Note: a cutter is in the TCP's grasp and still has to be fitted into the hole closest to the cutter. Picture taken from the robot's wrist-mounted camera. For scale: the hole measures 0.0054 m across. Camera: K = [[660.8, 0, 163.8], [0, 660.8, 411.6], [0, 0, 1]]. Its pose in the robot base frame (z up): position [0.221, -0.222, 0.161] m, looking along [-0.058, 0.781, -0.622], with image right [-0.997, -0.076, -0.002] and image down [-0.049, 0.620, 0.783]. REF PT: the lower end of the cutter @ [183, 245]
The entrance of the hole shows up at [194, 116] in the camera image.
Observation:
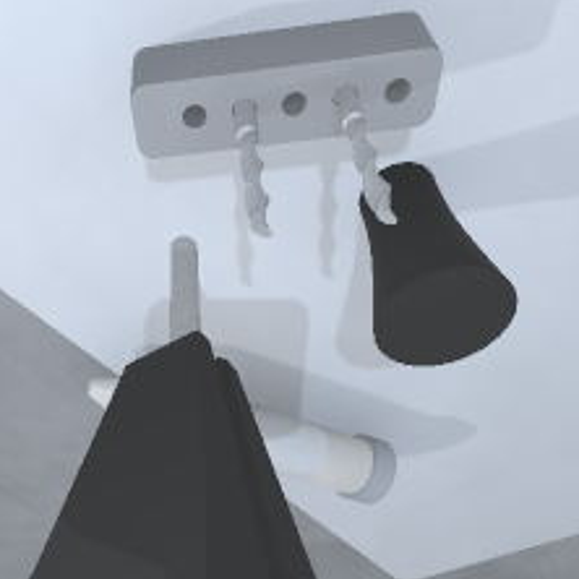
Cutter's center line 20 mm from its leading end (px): [185, 322]
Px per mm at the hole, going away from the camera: 4.4
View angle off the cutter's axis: 36°
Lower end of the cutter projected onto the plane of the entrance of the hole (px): [180, 115]

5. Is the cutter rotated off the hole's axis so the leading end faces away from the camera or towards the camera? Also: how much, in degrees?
Away, 1°

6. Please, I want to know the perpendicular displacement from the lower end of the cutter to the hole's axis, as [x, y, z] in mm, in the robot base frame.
[-3.2, 0.1, 0.0]

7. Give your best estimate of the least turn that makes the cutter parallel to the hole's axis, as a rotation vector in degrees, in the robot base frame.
[-1, 0, 0]

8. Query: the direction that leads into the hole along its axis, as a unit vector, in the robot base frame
[0.00, 0.00, -1.00]

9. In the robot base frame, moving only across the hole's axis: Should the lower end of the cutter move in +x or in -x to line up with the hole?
-x

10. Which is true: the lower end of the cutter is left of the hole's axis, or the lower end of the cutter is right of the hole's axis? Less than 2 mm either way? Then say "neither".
Left

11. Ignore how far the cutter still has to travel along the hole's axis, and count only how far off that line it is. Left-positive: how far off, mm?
3.1 mm
